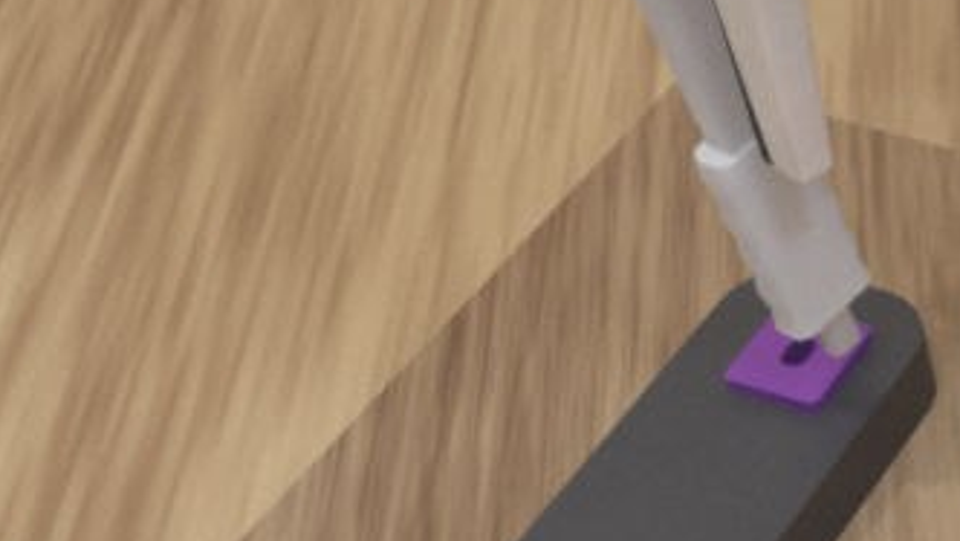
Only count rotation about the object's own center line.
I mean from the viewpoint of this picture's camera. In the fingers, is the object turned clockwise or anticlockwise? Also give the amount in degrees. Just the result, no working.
Anticlockwise, 9°

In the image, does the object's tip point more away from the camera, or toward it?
Away

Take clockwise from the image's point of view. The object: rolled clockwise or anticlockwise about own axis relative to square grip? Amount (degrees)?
Anticlockwise, 9°
